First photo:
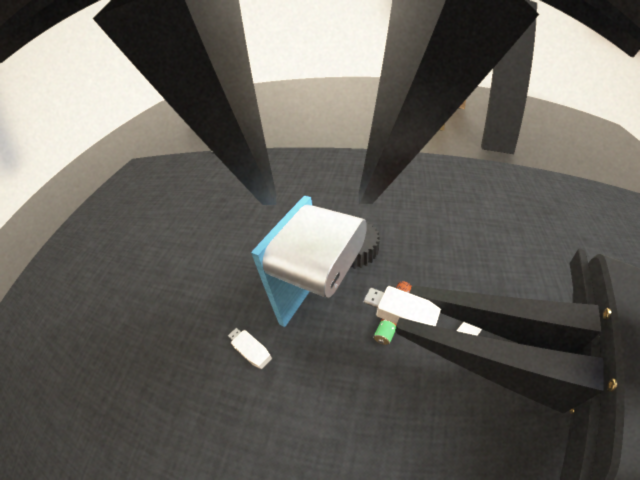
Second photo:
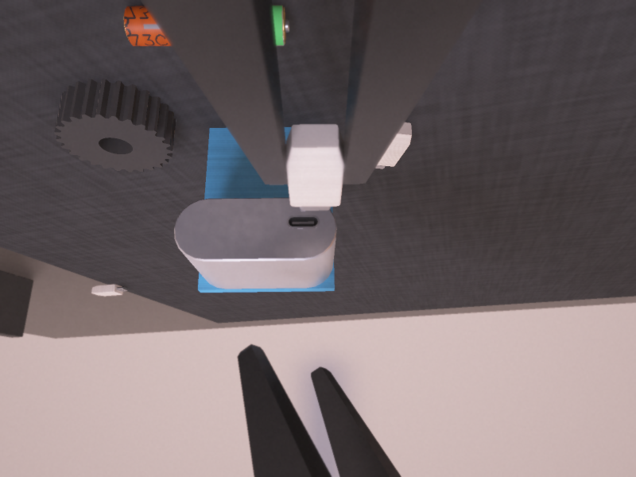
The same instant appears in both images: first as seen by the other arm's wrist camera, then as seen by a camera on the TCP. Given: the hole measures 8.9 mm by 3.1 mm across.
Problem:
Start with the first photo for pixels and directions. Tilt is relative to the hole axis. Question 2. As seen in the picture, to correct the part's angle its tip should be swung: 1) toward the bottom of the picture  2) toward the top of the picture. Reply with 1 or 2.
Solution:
1
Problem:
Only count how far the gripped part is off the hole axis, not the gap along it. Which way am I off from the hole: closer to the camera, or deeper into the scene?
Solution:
Closer to the camera.
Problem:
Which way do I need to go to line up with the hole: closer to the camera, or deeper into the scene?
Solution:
Deeper into the scene.
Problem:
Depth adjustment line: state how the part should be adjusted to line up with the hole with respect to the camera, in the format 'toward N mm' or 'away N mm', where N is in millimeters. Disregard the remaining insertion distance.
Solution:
away 4.4 mm
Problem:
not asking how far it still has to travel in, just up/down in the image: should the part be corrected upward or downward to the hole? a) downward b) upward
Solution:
b
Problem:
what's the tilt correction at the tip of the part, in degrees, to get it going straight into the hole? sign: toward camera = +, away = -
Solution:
-2°
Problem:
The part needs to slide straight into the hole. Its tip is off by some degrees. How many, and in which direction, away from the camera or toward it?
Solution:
2 degrees, toward the camera.
